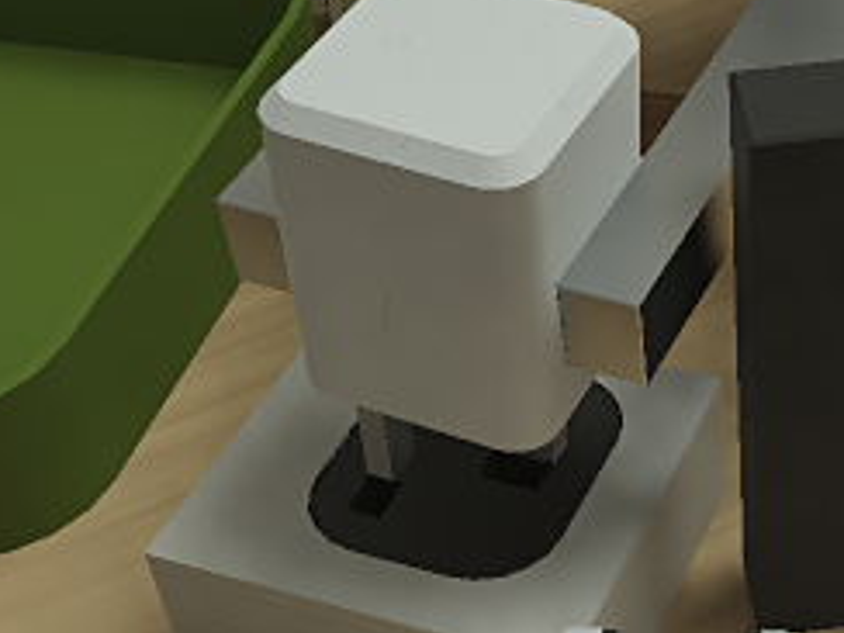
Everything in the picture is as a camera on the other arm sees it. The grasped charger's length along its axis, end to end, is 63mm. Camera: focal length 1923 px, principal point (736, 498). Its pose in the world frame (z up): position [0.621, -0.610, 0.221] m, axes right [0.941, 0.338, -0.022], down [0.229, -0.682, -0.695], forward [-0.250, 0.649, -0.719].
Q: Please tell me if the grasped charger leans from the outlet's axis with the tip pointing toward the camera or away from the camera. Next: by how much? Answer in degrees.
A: 1° away

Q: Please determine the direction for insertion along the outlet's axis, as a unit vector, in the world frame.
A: [0.00, 0.00, -1.00]

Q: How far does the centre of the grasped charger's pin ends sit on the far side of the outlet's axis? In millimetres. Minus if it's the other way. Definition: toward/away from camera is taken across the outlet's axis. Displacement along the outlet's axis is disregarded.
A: -3.1

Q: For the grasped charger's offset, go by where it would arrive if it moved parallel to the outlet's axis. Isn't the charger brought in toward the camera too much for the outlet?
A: Yes

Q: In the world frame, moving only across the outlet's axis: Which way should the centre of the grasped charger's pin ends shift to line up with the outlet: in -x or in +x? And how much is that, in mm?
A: 4.5 mm -x

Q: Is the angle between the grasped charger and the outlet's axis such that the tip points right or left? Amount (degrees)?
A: 2° left

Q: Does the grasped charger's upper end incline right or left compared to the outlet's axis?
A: right

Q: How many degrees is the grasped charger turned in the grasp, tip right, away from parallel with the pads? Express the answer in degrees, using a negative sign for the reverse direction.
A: -3

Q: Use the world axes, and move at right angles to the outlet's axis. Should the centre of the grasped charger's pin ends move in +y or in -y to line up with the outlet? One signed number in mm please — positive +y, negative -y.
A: +0.8

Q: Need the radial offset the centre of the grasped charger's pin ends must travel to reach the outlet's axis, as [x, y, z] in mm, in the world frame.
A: [-4.5, 0.8, 0.0]

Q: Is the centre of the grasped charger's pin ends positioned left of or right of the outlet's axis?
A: right

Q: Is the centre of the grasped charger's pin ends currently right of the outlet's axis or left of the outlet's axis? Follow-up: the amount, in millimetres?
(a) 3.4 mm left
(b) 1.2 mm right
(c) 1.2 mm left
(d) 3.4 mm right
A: d
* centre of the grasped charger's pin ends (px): (488, 432)
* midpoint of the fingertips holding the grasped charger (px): (427, 293)
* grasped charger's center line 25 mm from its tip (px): (475, 298)
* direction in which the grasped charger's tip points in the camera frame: [-0.02, 0.68, 0.73]
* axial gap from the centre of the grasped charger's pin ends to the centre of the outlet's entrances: 7.4 mm
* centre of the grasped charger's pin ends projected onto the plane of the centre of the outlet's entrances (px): (494, 469)
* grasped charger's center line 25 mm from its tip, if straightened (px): (466, 297)
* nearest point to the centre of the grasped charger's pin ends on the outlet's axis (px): (462, 421)
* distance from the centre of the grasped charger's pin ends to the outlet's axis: 4.6 mm
